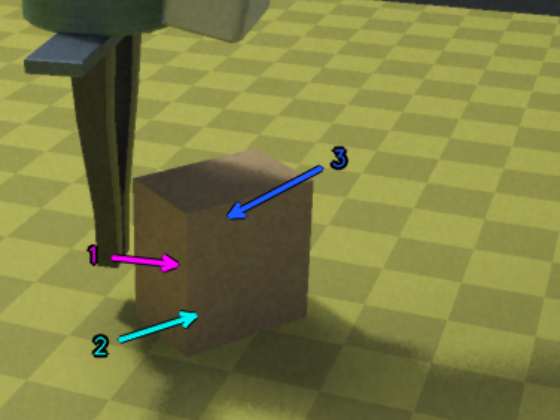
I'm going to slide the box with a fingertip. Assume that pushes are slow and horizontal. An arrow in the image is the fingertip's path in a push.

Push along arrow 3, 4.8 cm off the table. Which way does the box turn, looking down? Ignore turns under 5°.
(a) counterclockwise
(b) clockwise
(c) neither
c
